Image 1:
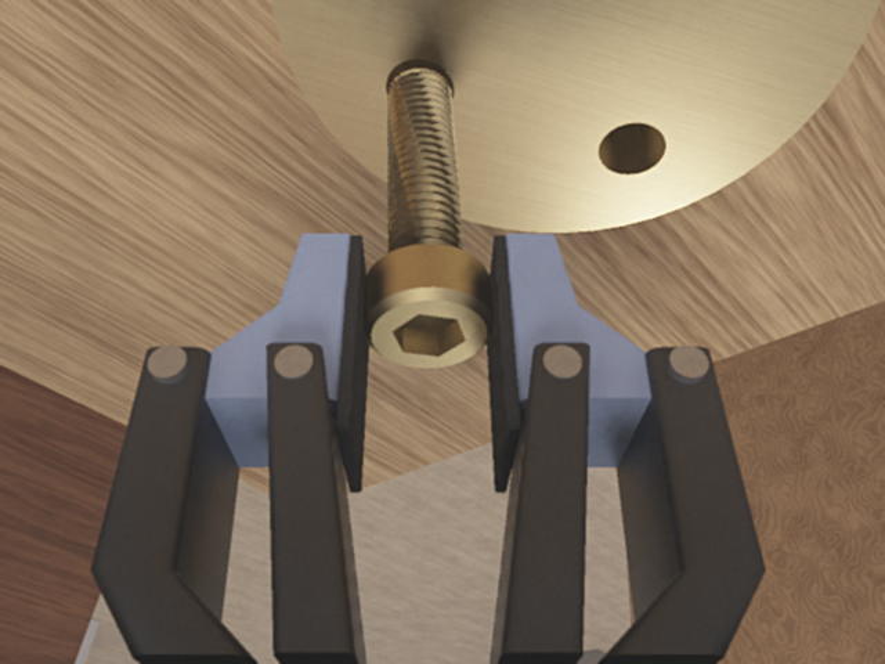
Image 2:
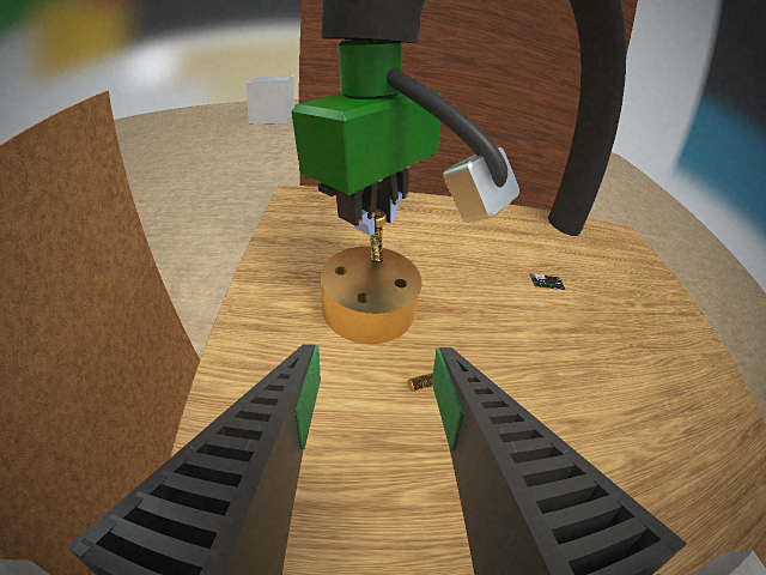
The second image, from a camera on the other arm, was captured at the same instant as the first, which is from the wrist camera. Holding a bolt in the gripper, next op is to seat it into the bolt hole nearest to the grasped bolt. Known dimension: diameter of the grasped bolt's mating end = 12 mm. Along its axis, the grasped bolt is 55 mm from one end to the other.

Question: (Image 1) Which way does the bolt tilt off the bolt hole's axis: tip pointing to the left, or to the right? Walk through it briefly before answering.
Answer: Tip at (419, 94)
50 mm back along its center line: (428, 306)
If it were straight, that would be at (382, 300)
The difference has a component of 46.4 px to the right
At about 6.93 px/mm, that's 46.4 / 6.93 = 6.7 mm
Its back end leans asin(6.7 / 50) = 8° that way, so its tip points to the left
So: left

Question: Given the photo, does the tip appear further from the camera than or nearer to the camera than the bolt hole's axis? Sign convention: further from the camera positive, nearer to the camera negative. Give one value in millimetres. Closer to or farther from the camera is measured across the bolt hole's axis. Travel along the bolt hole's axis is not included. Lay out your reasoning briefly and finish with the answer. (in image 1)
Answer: Image 1: tip at (419, 94), bolt hole at (420, 89)
Image 2: tip at (376, 258), bolt hole at (377, 258)
Let g be the gap along the axis, d the offset away from image 1's camera, and s the offset to the right in image 1
s ≈ 0.1 mm
In image 1 it looks 0.8 mm out along the axis: 0.58 g + 0.82 d = 0.8
In image 2 it looks -0.3 mm across the axis (right is positive): -0.67 d - 0.74 s = -0.3
Solving: g = 0.9 mm, d = 0.3 mm
So: 0.3

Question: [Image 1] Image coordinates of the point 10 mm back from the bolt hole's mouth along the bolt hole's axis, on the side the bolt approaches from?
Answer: (413, 123)

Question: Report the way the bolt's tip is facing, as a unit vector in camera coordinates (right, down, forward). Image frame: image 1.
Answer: [-0.03, -0.79, 0.61]

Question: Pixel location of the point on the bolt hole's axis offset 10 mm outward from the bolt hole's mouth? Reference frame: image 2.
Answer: (377, 251)

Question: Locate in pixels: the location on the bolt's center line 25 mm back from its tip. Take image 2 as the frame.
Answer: (376, 239)

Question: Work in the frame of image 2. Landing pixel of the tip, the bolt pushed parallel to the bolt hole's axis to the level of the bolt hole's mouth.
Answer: (376, 258)

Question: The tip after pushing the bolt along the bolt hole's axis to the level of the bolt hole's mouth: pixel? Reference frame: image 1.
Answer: (420, 91)

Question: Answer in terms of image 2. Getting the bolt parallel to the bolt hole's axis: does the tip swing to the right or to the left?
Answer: left

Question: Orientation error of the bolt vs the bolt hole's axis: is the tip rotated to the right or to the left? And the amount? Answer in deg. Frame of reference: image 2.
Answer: 6° right
